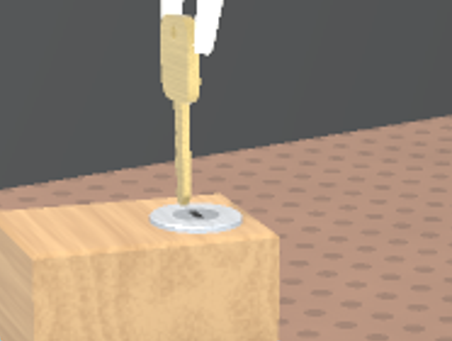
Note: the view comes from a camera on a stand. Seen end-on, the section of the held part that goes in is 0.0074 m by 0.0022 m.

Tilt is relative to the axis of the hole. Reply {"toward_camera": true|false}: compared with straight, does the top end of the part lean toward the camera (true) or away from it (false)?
{"toward_camera": false}
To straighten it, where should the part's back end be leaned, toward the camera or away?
It should be leaned toward the camera.
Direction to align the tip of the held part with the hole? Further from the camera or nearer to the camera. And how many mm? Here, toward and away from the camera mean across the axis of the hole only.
Can't tell exactly from this view: somewhere between 7.0 mm nearer and 4.0 mm further. A closer look or another angle would help.
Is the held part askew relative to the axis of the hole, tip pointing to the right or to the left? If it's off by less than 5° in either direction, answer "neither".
neither
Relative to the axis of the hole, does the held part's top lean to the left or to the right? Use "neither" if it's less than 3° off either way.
neither
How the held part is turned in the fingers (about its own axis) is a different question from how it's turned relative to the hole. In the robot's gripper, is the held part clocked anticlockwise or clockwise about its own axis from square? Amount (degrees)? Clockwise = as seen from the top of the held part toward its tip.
Can't tell exactly from this view: probably between 31° clockwise and 13° anticlockwise. I'd look again from closer, or from another side.
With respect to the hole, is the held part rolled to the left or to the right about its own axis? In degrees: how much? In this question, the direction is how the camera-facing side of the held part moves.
Can't tell exactly from this view: probably between 9° left and 34° right. I'd look again from closer, or from another side.
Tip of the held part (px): (183, 204)
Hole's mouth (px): (196, 214)
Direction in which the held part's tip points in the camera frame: [-0.01, 0.97, 0.25]
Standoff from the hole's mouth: 3.2 mm
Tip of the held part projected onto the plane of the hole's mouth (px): (183, 216)
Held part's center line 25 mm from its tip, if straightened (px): (183, 117)
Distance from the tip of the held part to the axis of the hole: 3.9 mm
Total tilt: 5°
